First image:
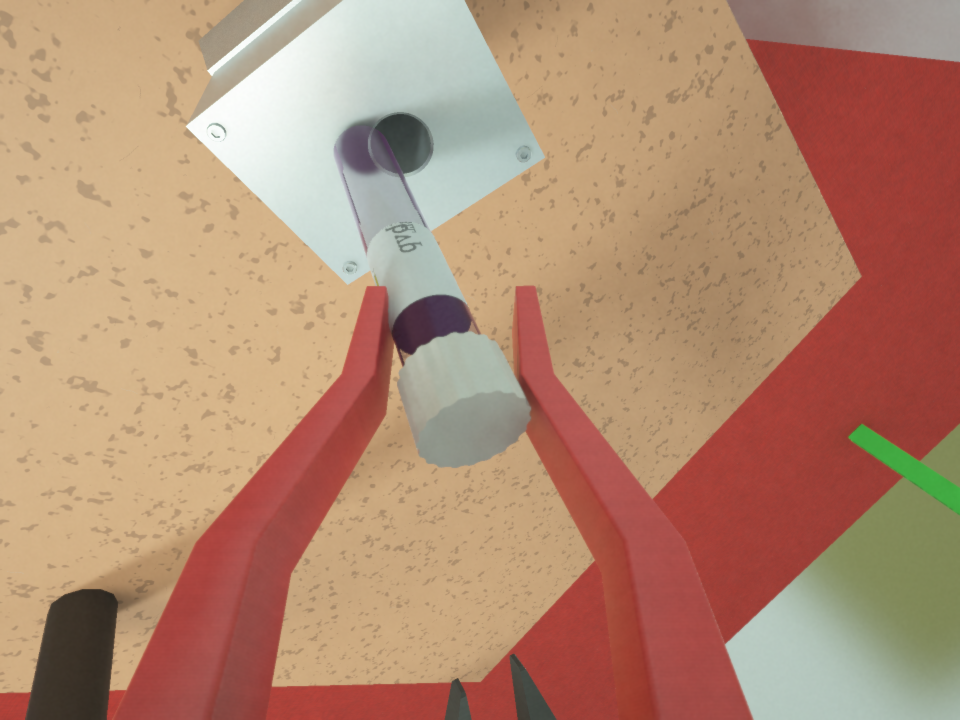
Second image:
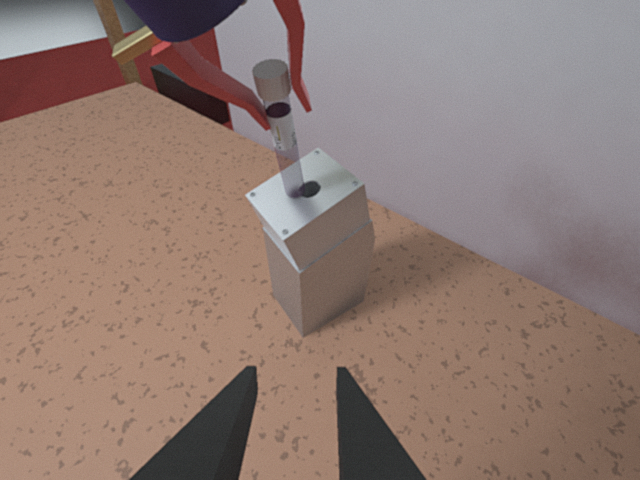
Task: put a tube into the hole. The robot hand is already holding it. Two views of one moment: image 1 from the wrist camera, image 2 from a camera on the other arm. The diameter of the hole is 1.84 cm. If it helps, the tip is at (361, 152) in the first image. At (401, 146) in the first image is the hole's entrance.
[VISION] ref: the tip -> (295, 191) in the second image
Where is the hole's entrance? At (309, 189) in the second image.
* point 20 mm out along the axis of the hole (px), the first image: (407, 174)
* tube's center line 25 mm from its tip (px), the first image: (378, 193)
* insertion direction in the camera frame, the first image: [-0.19, -0.68, 0.71]
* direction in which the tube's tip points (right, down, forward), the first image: [-0.32, -0.70, 0.64]
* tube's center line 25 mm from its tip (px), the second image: (290, 170)
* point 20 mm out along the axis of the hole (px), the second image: (303, 172)
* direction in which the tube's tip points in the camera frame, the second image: [0.08, 0.54, 0.84]
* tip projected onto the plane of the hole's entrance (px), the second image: (295, 192)
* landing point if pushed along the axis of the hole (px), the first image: (361, 150)
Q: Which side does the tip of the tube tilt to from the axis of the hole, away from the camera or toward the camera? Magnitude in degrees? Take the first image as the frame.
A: 3.5° toward
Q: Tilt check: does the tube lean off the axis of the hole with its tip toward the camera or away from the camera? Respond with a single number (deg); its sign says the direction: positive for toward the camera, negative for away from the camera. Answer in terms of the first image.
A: 3.5
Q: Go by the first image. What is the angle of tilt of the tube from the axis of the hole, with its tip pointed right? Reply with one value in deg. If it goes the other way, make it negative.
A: -7.8
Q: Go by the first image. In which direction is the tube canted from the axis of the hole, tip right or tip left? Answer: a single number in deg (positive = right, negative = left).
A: -7.8
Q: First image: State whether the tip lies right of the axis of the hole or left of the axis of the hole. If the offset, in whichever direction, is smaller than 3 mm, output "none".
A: left
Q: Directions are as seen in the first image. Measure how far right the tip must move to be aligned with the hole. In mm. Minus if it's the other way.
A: 12.1
